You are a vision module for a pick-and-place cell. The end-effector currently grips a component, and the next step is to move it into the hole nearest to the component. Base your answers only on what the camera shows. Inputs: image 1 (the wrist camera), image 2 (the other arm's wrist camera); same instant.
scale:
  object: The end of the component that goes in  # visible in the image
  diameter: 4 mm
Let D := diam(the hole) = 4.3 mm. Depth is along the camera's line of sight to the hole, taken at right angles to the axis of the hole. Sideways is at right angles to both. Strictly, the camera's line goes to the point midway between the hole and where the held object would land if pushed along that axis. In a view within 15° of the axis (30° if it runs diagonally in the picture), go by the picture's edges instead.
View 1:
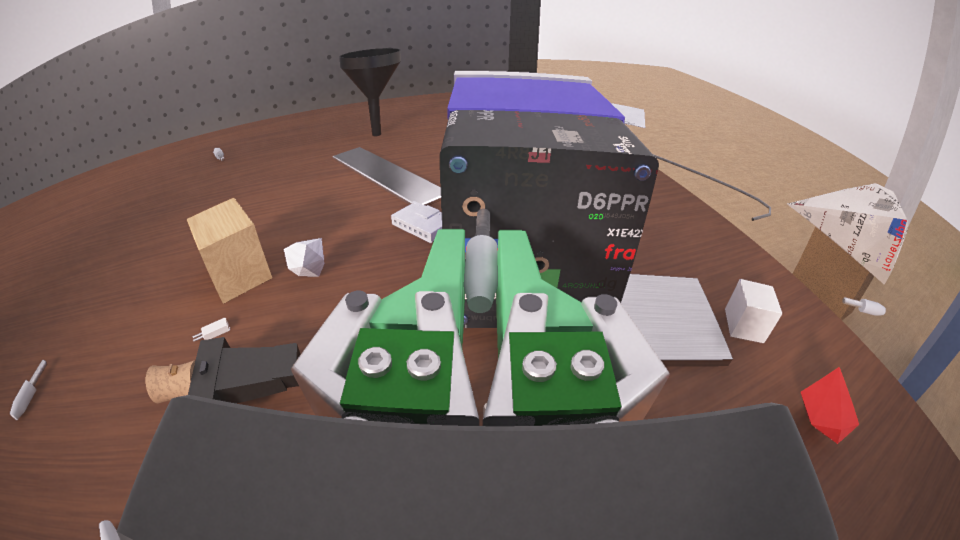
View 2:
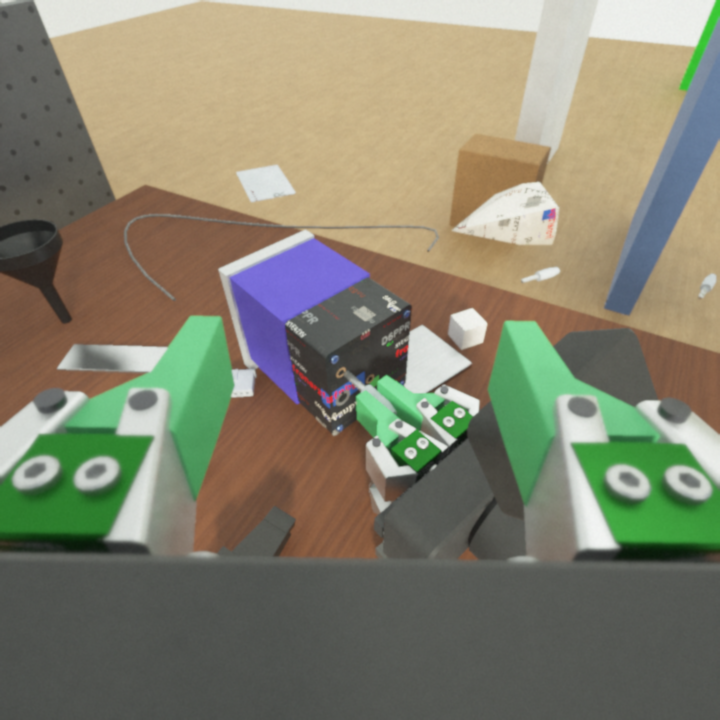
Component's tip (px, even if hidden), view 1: [483, 213]
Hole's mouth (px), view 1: [473, 206]
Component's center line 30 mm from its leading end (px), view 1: [480, 276]
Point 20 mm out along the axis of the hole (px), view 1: [472, 243]
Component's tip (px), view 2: [345, 372]
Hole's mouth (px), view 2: [341, 372]
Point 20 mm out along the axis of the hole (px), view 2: [364, 392]
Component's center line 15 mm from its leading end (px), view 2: [362, 387]
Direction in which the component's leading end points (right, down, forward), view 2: [-0.65, -0.55, 0.53]
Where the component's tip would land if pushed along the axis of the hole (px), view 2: [345, 372]
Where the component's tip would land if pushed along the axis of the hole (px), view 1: [483, 212]
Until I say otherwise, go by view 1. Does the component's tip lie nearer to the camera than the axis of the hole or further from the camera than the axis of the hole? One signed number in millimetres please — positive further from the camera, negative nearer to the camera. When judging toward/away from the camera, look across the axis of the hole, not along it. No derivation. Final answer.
2
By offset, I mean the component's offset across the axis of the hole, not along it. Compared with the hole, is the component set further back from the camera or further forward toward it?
Further back
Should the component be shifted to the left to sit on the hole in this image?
Yes
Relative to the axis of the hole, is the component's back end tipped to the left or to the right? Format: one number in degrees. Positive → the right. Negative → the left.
-1
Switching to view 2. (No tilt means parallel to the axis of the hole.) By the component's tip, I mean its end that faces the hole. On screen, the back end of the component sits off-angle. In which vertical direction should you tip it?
Up
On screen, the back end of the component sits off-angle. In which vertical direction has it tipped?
Down
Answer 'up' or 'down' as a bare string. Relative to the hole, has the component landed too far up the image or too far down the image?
up
